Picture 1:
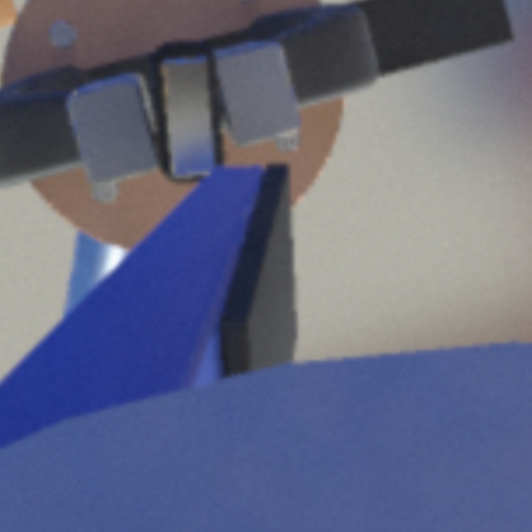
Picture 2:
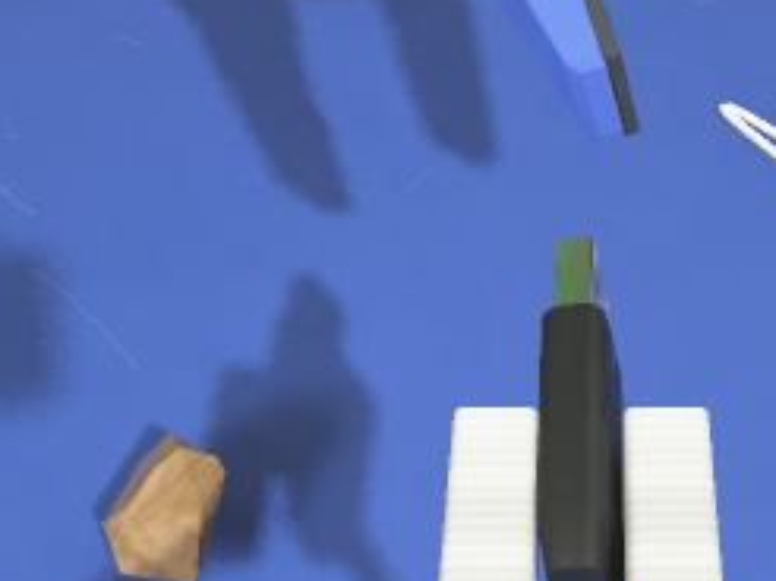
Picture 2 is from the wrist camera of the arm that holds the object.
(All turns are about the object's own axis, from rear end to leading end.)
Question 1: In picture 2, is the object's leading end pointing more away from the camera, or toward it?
away
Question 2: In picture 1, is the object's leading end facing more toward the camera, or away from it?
toward
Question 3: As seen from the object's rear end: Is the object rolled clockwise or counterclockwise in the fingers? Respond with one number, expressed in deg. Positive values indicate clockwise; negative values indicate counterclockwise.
-10
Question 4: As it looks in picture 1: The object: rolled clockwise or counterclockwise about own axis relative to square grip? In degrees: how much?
clockwise, 10°
